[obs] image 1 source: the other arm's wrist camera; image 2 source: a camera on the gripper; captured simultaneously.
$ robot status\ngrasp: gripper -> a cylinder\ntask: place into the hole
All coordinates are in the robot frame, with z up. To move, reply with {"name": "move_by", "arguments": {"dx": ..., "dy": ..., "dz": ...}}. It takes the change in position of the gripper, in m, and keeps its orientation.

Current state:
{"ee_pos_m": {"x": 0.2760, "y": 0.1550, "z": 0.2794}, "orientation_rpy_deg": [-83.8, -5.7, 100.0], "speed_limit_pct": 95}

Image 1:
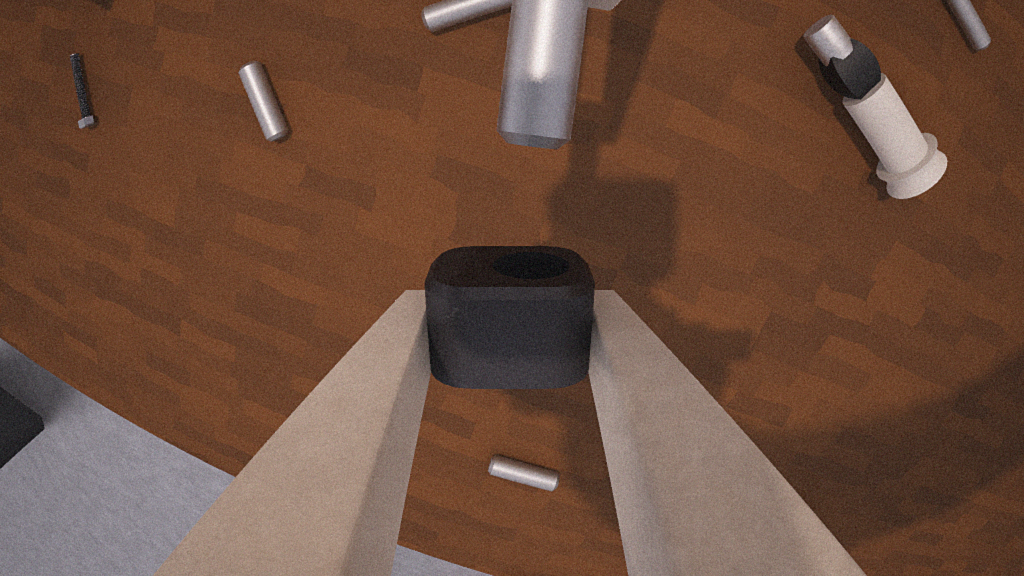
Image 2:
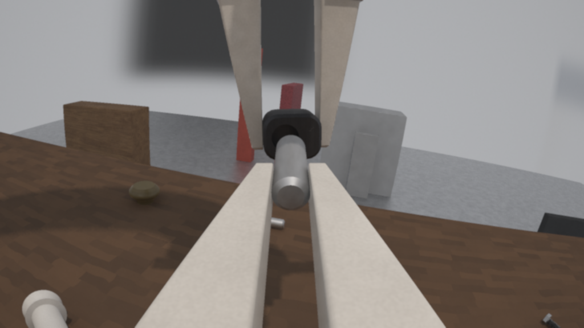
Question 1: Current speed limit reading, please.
95%
